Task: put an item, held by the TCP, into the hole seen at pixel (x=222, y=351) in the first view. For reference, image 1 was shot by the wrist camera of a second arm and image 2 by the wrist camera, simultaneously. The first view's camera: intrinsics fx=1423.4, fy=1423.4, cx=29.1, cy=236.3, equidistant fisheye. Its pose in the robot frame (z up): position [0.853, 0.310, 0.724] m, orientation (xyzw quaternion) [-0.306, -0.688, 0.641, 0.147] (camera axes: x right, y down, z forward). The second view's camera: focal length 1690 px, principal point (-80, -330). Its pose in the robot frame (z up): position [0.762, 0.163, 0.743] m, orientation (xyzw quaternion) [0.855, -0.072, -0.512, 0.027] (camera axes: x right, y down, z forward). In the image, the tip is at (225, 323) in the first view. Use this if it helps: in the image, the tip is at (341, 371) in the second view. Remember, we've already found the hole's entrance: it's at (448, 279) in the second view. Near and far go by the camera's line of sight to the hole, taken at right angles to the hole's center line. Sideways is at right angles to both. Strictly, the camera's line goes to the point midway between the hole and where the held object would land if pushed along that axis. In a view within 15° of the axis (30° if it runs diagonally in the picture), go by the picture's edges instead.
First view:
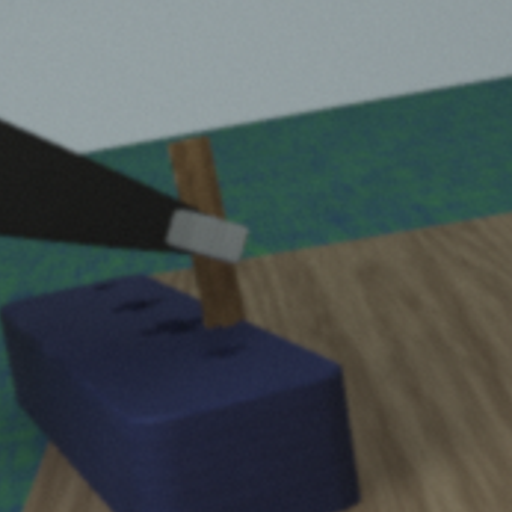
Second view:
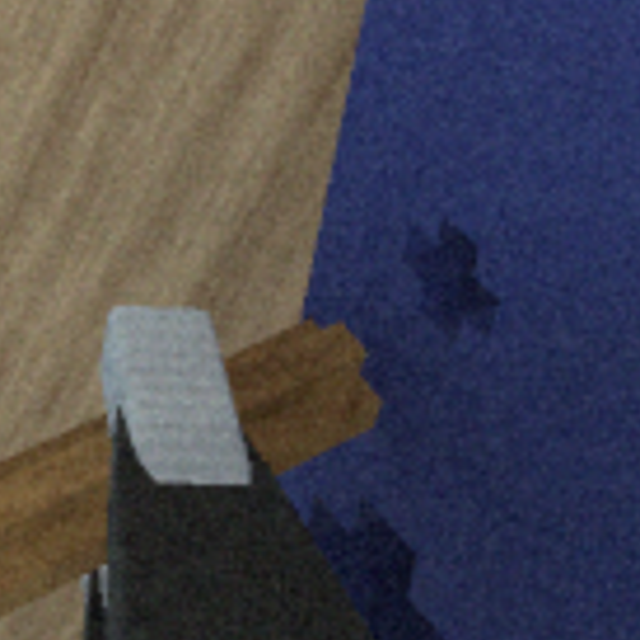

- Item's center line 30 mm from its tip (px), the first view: (195, 176)
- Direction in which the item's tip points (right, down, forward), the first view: [0.21, 0.97, 0.09]
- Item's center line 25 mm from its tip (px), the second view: (67, 504)
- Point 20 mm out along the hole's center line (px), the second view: (227, 369)
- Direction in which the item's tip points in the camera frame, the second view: [0.87, -0.17, 0.46]
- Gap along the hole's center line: 2.4 mm
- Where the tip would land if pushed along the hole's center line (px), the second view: (365, 361)
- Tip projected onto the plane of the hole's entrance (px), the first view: (227, 334)
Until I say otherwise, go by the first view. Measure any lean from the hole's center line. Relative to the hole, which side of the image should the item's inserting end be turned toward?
Left
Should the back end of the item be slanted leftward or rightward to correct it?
It should be slanted rightward.
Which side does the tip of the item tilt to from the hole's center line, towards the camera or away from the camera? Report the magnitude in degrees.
Towards, 2.6°
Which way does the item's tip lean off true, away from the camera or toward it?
Toward
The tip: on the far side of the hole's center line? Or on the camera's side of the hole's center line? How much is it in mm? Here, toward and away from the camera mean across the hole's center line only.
Far side, 13.4 mm
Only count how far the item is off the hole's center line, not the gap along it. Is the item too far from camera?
Yes
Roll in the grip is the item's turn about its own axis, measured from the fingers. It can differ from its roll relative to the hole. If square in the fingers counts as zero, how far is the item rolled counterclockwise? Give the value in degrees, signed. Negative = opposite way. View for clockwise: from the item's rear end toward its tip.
-7.9
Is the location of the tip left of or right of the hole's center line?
Right
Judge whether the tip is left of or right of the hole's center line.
Right
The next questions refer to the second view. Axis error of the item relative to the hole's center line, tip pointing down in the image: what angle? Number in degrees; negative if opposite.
-2.4
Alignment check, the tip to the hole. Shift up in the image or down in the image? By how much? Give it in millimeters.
Up, 2.9 mm
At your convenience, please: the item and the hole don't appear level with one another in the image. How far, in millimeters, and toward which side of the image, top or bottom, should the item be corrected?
Toward the top, 2.9 mm
